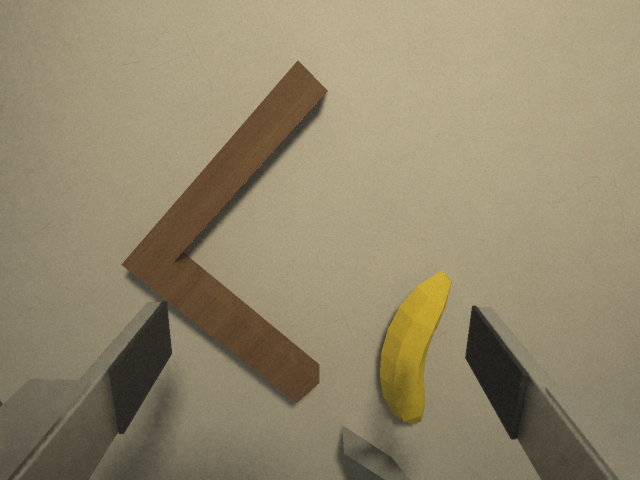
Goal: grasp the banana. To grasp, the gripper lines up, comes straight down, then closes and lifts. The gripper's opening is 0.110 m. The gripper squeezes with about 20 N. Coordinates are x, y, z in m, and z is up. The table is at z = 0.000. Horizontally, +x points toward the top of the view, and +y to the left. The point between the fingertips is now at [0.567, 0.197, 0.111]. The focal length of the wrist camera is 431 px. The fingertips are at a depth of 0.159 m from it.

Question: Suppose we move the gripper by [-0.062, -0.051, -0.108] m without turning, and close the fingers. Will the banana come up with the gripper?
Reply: Yes.
